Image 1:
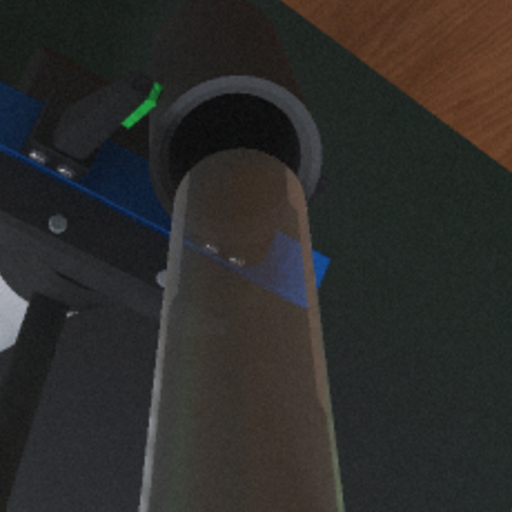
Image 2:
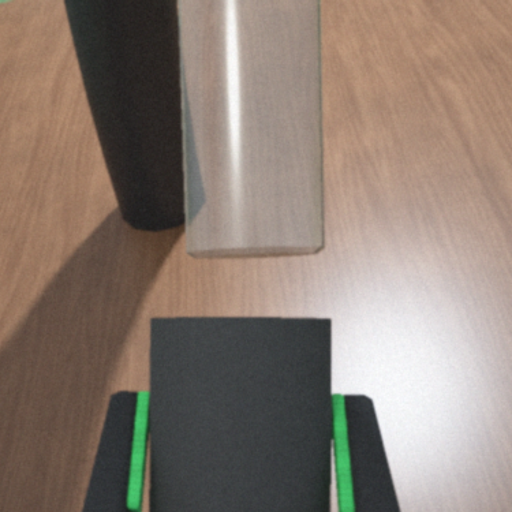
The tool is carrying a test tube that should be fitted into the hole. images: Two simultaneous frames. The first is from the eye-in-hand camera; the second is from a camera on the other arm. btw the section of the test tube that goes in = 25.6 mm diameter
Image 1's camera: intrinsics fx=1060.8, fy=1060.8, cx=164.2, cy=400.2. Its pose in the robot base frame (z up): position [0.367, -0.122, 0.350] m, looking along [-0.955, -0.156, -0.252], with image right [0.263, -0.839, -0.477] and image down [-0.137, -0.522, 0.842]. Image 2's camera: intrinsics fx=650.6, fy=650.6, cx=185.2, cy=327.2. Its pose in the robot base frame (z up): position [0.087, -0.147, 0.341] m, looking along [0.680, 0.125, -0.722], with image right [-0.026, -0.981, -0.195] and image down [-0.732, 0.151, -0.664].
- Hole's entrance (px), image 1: (235, 162)
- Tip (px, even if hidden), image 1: (239, 209)
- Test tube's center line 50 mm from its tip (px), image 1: (240, 347)
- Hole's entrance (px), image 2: (239, 318)
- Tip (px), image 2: (255, 256)
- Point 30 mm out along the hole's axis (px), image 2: (240, 163)
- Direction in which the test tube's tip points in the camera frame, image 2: [0.03, 1.00, 0.07]
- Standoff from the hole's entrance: 12 mm
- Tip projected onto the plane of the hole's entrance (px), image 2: (255, 318)
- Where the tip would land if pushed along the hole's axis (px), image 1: (235, 187)
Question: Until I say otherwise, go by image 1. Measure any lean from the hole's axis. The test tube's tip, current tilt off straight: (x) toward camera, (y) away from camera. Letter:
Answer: x
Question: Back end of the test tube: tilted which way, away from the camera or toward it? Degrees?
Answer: Away from the camera, 2°
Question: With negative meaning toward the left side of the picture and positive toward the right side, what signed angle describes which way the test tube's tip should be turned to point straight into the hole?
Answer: -4°
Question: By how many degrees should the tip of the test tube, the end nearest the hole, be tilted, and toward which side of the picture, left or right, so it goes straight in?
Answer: 4° to the left
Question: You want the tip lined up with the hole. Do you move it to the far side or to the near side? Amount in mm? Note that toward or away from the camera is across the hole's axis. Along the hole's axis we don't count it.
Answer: Near side, 5 mm
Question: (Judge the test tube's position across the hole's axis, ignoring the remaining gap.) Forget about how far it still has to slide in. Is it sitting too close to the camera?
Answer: No
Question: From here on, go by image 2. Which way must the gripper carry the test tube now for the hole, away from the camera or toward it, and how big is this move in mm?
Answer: Away from the camera, 4 mm.
